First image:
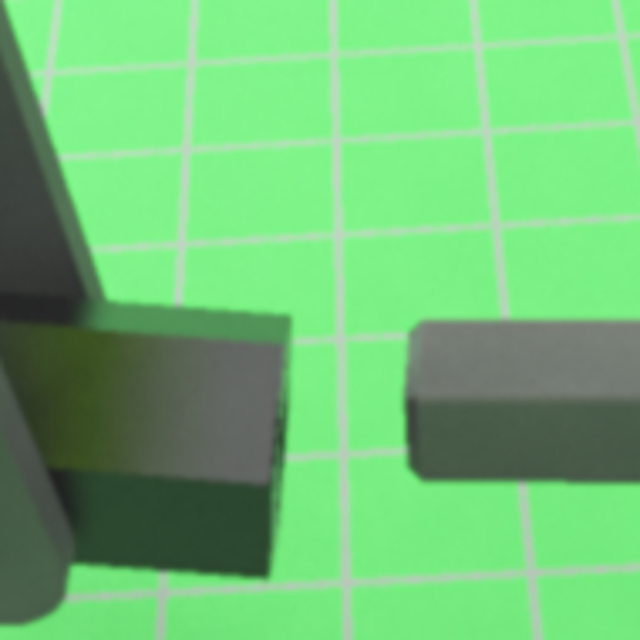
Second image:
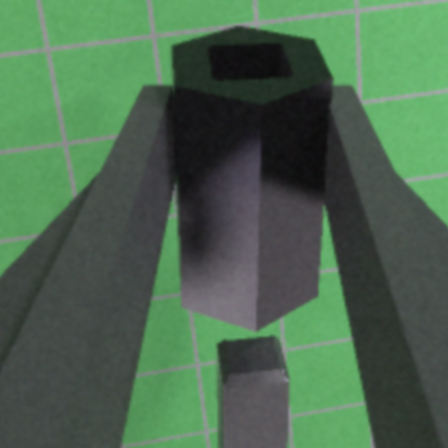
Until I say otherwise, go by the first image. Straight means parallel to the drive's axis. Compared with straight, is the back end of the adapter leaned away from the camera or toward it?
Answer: Toward the camera
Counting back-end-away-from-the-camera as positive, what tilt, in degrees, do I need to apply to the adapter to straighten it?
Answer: 5 degrees
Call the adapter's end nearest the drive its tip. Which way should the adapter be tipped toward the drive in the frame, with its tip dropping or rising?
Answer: rising
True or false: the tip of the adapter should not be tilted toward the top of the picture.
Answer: False
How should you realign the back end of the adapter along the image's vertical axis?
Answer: Tilt it down
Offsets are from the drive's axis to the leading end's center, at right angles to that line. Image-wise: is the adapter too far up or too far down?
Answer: Too far down
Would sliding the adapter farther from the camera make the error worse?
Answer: Yes
